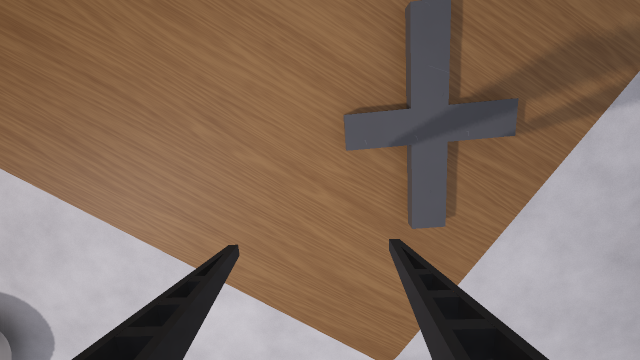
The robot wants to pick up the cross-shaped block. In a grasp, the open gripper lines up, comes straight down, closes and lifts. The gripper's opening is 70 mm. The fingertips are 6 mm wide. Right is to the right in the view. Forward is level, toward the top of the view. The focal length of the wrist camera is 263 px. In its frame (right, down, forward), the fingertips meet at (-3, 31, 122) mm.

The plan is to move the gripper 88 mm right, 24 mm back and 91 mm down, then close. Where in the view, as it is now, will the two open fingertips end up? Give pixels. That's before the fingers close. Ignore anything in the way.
(383, 222) and (471, 218)

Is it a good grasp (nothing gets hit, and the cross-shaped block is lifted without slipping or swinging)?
Yes.

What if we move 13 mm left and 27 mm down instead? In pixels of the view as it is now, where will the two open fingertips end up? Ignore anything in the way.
(232, 225) and (355, 220)

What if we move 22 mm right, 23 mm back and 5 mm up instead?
(285, 300) and (436, 296)
